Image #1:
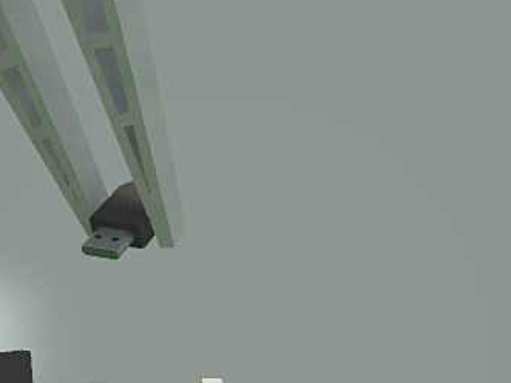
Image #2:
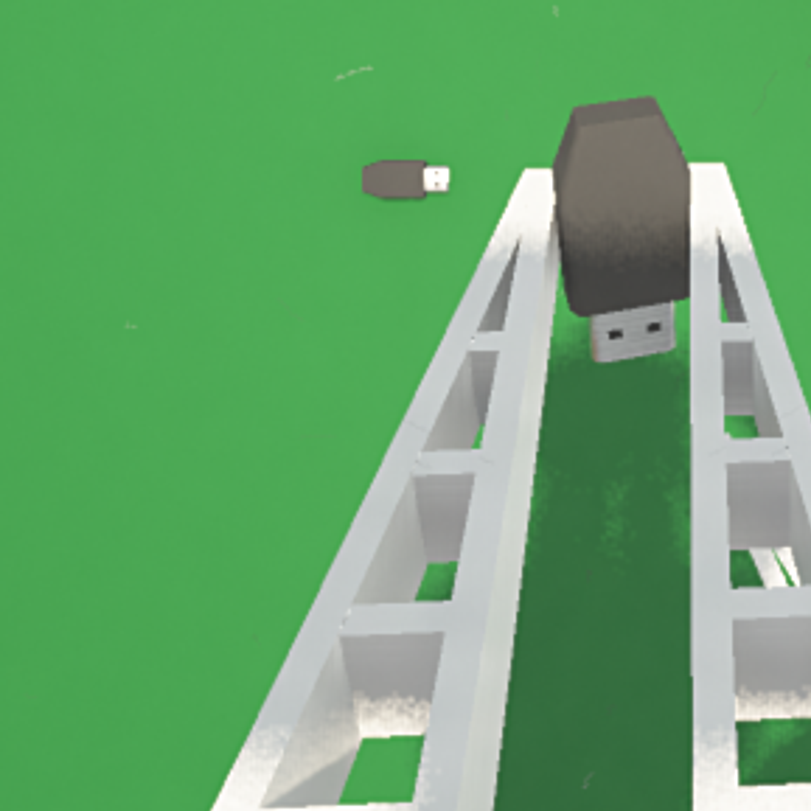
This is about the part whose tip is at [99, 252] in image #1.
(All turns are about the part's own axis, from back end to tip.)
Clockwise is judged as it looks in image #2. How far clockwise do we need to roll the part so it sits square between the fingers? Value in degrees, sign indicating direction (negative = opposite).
13
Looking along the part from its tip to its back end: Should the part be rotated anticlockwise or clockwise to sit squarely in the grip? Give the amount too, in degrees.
13° anticlockwise
